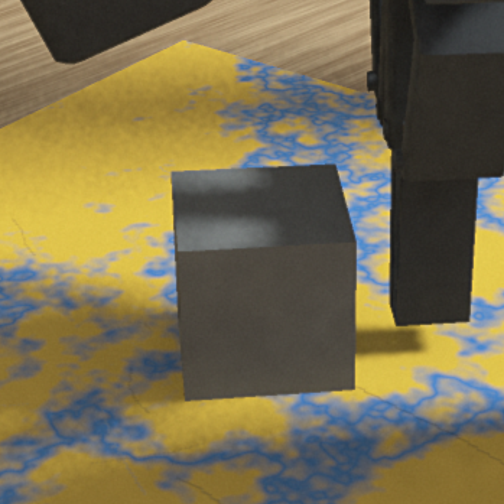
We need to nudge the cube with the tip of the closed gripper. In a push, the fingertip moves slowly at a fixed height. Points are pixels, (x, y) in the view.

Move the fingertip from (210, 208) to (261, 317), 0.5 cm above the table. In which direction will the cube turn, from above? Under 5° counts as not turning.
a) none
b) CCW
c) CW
a
